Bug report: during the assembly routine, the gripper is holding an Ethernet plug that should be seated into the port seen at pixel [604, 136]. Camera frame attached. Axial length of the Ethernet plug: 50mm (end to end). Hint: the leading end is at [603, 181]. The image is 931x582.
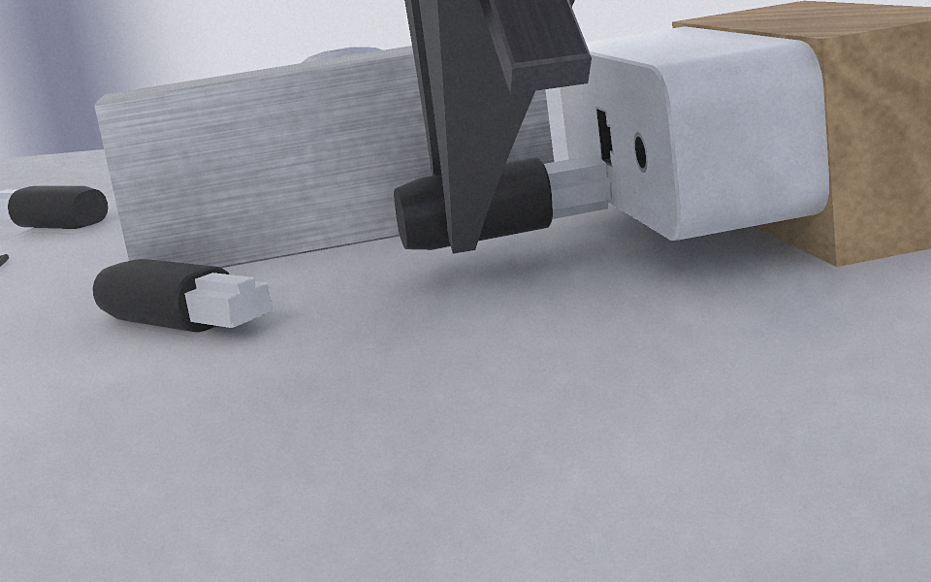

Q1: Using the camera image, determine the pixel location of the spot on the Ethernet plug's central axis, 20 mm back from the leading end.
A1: [523, 196]
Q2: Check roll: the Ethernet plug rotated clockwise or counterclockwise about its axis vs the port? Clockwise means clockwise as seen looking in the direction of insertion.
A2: clockwise
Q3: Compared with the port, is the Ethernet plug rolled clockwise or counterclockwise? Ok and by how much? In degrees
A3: 11° clockwise
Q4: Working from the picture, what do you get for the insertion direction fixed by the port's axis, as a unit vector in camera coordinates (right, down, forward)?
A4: [0.97, -0.18, 0.14]
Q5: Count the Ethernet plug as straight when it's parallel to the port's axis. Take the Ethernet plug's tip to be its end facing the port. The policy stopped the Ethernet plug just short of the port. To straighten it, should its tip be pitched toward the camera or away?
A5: Its tip should be pitched toward the camera.
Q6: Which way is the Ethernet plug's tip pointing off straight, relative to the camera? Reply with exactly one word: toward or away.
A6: away
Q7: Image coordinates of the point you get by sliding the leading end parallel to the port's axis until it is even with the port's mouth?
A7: [605, 180]
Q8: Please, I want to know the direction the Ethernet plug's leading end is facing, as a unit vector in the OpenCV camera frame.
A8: [0.96, -0.19, 0.19]
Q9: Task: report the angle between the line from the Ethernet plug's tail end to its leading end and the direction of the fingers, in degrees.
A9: 89
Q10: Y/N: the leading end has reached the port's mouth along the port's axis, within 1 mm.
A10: yes
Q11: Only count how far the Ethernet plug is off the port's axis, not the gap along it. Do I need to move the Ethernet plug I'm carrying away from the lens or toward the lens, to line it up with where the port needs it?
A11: I need to move it toward the lens.
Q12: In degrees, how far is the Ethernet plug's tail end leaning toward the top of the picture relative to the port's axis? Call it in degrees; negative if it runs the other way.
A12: 0
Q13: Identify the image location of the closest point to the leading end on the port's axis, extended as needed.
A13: [601, 136]
